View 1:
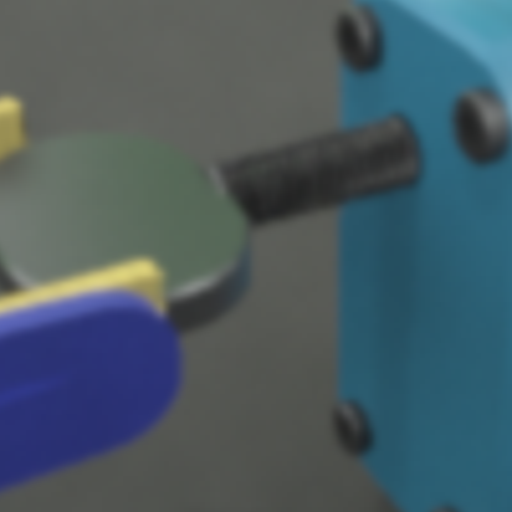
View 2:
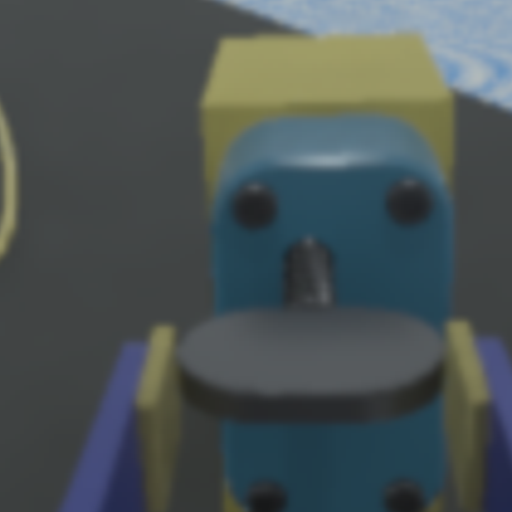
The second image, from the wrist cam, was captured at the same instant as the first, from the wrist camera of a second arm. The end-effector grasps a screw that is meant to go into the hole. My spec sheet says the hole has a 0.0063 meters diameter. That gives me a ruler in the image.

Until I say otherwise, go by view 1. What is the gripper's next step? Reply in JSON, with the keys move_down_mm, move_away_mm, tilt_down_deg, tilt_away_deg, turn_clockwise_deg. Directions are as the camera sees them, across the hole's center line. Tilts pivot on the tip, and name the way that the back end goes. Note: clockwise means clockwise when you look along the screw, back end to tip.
{"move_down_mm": 0.0, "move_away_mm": 0.0, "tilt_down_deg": 0, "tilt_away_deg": 0, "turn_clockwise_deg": 0}
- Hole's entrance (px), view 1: (403, 151)
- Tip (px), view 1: (401, 151)
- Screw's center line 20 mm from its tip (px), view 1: (180, 210)
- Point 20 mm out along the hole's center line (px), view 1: (182, 209)
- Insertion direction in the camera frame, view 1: [0.90, -0.29, 0.34]
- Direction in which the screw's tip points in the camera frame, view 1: [0.90, -0.29, 0.34]
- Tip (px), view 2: (308, 263)
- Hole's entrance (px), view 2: (308, 263)
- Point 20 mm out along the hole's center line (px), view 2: (309, 334)
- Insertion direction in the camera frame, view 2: [0.06, -0.40, 0.91]
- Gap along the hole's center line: 0.1 mm
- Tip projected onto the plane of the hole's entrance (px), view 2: (308, 263)
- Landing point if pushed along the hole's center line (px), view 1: (403, 151)
